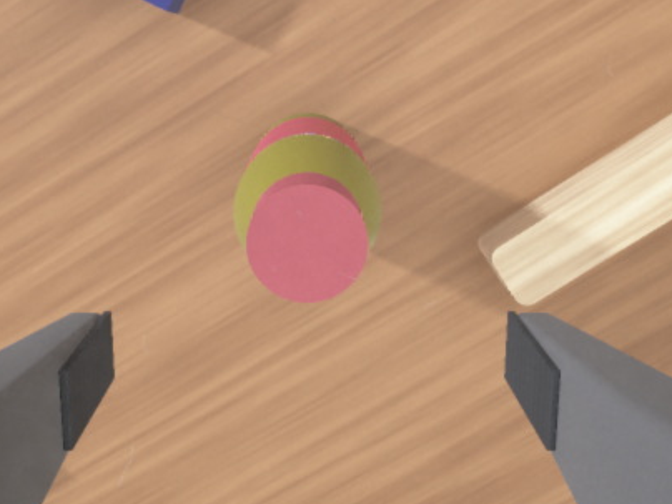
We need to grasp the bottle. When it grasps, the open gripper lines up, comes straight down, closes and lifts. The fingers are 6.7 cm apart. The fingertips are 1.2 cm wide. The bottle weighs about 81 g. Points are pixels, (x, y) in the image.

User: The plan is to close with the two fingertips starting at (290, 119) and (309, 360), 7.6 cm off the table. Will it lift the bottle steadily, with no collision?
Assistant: Yes
